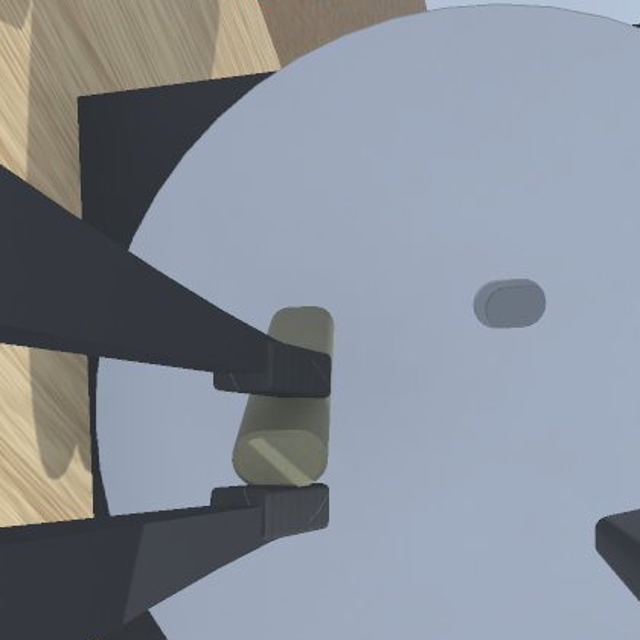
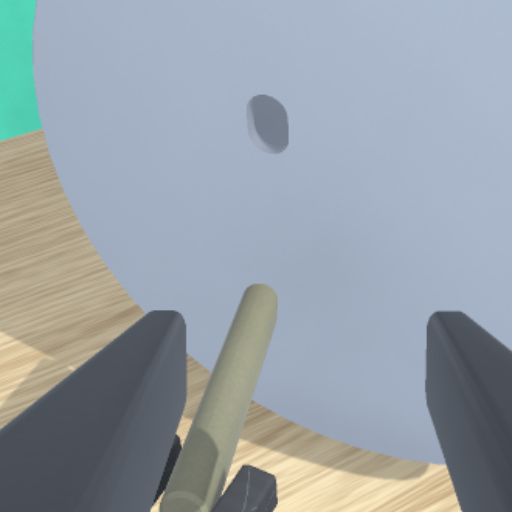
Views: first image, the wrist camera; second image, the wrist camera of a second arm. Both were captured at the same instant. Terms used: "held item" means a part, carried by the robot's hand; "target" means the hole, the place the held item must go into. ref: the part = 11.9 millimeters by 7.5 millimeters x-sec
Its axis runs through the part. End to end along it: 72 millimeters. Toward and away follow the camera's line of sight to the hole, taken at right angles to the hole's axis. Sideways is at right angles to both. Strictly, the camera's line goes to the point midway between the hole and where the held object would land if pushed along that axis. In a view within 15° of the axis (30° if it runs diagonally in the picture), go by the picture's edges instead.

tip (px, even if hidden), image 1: (302, 325)
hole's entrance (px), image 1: (509, 303)
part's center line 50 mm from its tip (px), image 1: (288, 406)
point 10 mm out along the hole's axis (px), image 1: (502, 300)
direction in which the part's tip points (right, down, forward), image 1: [0.04, -0.27, 0.96]
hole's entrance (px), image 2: (267, 124)
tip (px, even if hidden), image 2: (260, 307)
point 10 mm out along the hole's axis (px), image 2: (245, 149)
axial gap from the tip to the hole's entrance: 13.4 mm
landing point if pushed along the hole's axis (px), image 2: (286, 270)
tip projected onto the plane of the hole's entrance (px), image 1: (322, 328)
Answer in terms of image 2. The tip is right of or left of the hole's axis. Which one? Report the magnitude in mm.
right, 22.1 mm
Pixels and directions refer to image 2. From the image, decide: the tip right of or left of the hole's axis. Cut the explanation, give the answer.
right
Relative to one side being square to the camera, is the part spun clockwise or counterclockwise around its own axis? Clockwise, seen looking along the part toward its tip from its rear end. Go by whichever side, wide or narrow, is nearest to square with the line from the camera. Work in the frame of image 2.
counterclockwise
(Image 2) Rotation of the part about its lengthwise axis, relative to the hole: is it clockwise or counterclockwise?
clockwise
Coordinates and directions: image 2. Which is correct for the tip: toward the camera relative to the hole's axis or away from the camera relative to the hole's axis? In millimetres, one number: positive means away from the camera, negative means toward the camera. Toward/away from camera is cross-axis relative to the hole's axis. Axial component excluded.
29.3
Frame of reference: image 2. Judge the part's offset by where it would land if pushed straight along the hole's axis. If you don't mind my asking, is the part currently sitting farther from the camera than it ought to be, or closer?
farther
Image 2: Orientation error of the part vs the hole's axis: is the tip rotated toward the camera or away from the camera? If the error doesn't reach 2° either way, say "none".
away
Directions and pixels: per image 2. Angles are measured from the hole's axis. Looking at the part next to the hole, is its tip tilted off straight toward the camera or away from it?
Its tip is tilted off away from the camera.
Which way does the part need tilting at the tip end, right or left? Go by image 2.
Right
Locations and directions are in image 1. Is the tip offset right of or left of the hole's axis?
left
